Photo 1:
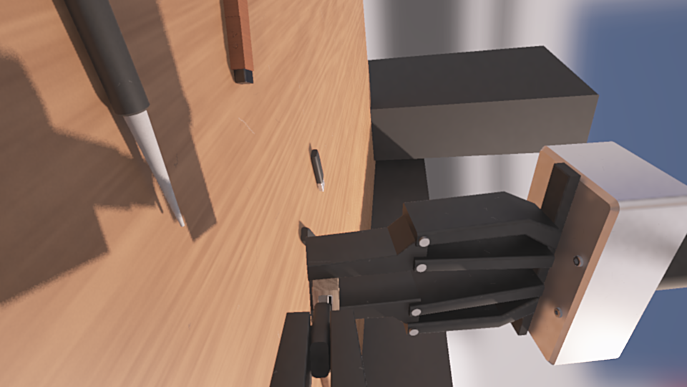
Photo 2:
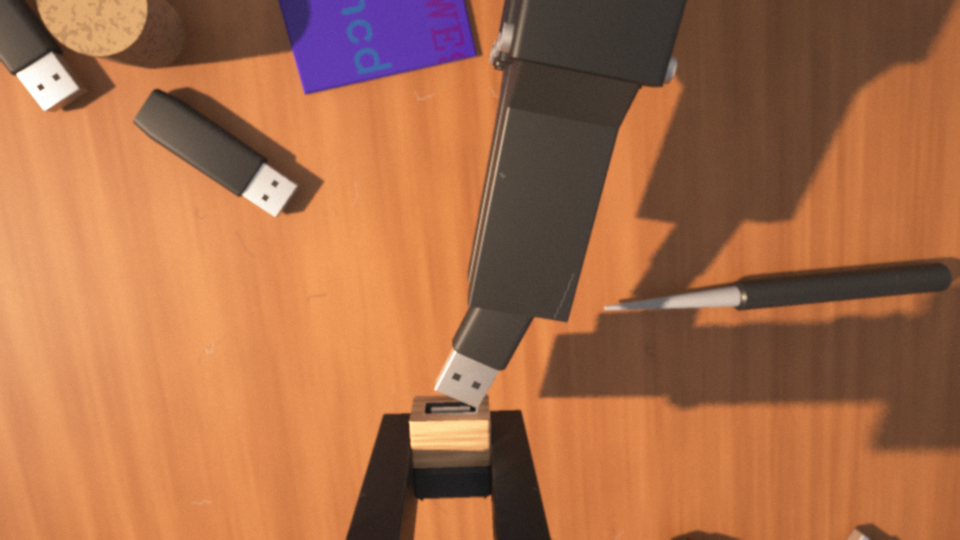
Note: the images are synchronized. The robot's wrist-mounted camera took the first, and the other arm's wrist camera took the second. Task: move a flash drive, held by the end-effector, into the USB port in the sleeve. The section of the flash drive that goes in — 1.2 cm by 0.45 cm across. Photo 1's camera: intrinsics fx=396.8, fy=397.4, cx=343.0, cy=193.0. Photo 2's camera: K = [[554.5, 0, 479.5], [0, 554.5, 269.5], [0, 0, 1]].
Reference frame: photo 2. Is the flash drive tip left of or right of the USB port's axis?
Right

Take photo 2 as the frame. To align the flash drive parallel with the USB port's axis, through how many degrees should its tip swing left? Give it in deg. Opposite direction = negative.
-28

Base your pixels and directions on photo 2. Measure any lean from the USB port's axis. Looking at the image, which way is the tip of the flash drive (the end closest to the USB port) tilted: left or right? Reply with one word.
left

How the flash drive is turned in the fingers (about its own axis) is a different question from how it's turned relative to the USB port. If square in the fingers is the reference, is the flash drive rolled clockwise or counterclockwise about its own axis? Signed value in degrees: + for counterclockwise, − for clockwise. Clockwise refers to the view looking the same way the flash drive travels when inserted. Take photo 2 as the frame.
0

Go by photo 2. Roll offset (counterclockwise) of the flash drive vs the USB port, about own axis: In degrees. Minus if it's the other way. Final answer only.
0

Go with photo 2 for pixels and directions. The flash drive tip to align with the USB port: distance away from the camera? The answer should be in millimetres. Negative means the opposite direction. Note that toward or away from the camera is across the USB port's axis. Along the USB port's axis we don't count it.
-1.0
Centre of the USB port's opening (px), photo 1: x=326, y=305
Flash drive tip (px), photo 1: x=323, y=308
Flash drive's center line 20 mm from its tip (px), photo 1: x=322, y=326
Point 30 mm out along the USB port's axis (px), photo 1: x=326, y=363
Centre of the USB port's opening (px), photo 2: x=450, y=407
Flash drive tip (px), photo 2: x=456, y=395
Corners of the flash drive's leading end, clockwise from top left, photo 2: x=435, y=381, x=477, y=399, x=478, y=409, x=434, y=390
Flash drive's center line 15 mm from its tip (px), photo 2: x=483, y=345
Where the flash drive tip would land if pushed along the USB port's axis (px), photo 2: x=456, y=405
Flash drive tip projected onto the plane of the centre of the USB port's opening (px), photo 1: x=323, y=303
